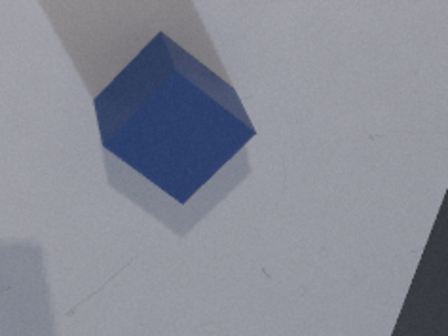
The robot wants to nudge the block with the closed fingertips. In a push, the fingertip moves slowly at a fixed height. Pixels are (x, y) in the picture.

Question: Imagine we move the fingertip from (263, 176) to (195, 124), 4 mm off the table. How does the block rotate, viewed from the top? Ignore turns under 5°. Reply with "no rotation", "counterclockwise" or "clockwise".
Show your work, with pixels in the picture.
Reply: In the picture, it goes mostly left.
The center of mass is at (171, 115). Projected to the push's height, it's at (167, 104).
The push's line passes through the center of mass.
Pushing left, through the center of mass, slides it with almost no turn.
Answer: no rotation
